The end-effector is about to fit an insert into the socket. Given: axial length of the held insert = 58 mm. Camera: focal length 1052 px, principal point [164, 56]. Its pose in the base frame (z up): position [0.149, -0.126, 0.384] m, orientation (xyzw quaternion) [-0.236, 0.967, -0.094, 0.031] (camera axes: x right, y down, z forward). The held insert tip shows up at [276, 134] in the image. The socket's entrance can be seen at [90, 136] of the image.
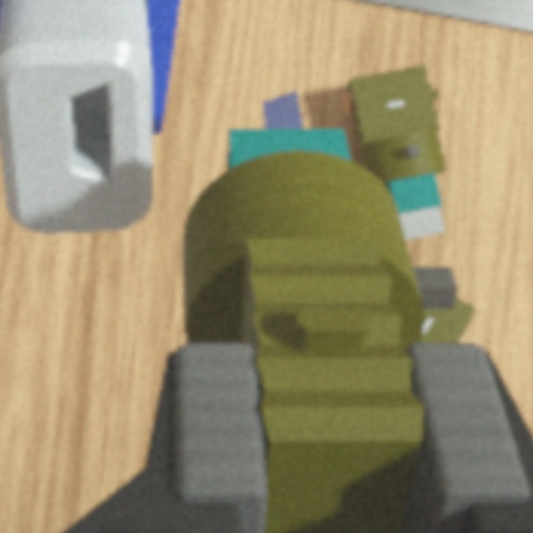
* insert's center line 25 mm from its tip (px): [294, 266]

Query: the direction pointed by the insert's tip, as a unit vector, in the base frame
[0.34, -0.63, -0.70]

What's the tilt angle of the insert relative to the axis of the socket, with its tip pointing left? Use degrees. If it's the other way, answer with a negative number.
-3.2

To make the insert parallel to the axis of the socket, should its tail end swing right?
yes

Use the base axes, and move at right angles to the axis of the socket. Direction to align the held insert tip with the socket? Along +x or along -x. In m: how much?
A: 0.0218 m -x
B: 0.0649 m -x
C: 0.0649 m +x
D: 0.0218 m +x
D
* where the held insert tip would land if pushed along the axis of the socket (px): [273, 124]

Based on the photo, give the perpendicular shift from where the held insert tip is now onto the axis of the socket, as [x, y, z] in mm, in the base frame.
[21.8, 13.3, 0.7]

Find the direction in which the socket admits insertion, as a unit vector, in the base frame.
[0.39, -0.61, -0.69]
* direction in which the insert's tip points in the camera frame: [0.00, -0.56, 0.83]
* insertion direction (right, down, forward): [-0.06, -0.57, 0.82]

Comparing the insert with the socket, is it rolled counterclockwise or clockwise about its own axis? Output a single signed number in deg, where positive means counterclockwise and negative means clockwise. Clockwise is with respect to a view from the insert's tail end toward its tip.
0.0

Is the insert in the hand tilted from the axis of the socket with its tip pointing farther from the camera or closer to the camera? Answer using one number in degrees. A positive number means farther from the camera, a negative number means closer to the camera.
1.3

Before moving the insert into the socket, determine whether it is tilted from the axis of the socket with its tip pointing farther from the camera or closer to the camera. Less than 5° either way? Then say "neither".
neither
